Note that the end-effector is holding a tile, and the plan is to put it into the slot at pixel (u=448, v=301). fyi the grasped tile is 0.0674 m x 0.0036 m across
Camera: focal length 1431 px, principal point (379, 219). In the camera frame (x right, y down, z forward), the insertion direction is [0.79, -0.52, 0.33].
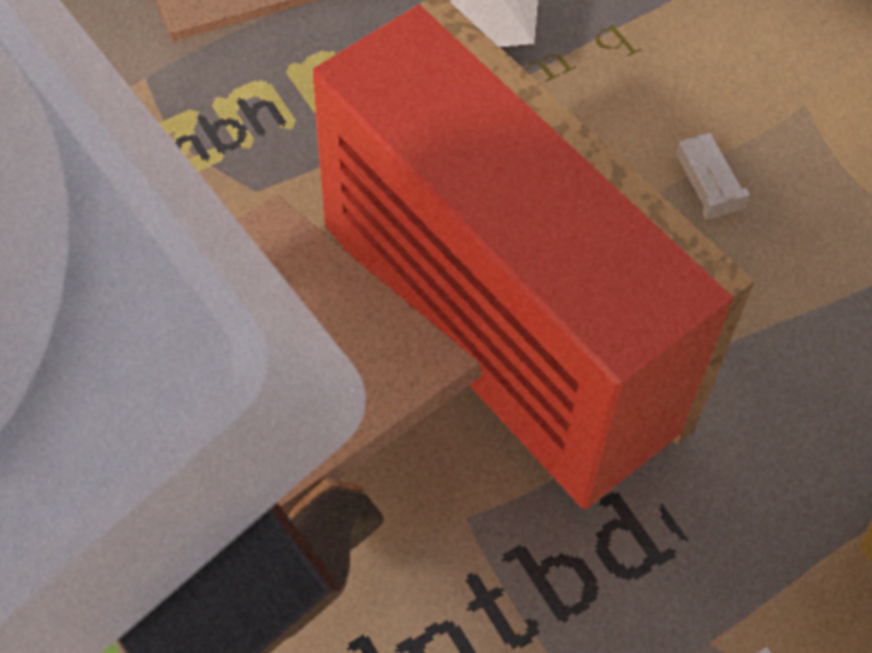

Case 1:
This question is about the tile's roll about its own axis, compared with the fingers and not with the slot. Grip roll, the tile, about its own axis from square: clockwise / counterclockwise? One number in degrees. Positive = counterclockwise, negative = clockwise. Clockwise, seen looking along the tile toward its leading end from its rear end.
25
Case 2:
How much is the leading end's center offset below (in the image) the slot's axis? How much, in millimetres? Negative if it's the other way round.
-12
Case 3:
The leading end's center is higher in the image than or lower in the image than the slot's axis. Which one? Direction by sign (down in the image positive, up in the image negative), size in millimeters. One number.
-12
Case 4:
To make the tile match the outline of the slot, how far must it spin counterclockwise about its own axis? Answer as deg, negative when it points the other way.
-18
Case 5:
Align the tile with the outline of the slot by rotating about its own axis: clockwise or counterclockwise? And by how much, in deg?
Clockwise, 18 degrees
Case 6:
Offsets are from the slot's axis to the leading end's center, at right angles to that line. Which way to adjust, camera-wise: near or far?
Near.
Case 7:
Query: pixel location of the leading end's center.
(372, 277)
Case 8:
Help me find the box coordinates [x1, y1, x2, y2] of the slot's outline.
[340, 181, 569, 433]
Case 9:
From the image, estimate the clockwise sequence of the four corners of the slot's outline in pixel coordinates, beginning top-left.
(340, 181), (569, 423), (567, 433), (341, 192)
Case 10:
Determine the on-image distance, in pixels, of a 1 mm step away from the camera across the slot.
1.8
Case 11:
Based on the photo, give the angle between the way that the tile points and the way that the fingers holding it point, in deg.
67 degrees
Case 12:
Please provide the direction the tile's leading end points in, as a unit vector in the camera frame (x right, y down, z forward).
[0.79, -0.52, 0.33]
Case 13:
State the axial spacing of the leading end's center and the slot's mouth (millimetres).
7 mm
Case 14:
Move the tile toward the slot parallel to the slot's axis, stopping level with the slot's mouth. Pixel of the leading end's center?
(401, 258)
